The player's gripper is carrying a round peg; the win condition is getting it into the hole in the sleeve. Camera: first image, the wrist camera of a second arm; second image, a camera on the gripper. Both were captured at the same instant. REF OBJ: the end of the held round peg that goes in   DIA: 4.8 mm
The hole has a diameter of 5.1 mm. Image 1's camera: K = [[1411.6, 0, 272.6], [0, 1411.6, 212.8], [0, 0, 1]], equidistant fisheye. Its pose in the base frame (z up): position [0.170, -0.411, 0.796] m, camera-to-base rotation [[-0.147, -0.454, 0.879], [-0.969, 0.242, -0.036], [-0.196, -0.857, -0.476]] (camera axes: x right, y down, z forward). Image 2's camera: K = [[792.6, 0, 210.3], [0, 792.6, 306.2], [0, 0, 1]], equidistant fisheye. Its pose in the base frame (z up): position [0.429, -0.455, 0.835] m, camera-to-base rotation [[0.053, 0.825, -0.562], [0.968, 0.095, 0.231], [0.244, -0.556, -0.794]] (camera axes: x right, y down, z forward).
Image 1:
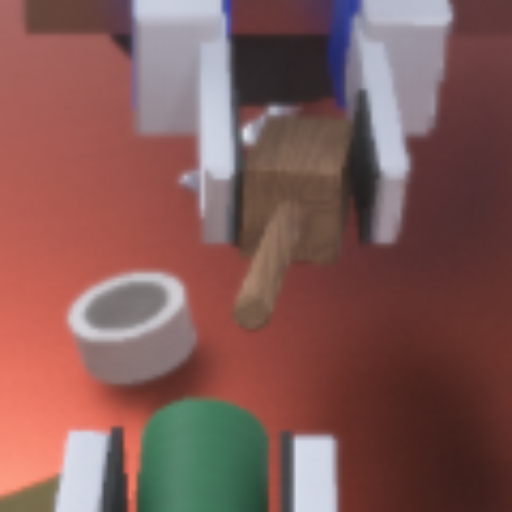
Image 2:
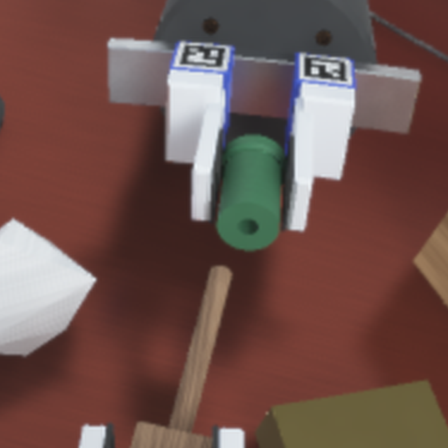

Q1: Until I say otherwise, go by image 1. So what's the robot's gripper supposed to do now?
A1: Tilt the round peg's rear end 8° left and 17° closer to the camera, pivoting on its tip. Shift the round peg 5 mm left and 4 mm farther from the camera. Then push it straight in.
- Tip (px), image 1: (250, 315)
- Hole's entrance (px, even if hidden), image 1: (205, 444)
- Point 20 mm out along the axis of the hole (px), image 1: (212, 334)
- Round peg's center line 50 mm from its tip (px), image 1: (296, 197)
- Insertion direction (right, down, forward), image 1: [-0.01, 0.59, -0.81]
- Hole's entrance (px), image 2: (248, 226)
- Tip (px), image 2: (221, 269)
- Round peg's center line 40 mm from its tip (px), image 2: (178, 437)
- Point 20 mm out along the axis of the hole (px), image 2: (242, 284)
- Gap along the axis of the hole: 20 mm
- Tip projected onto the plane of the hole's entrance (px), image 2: (228, 213)
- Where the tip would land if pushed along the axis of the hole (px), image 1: (247, 424)
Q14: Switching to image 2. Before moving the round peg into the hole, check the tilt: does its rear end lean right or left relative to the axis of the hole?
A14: Left
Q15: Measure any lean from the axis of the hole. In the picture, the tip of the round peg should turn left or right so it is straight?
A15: left
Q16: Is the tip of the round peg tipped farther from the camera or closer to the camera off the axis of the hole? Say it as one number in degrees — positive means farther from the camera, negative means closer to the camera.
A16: -18
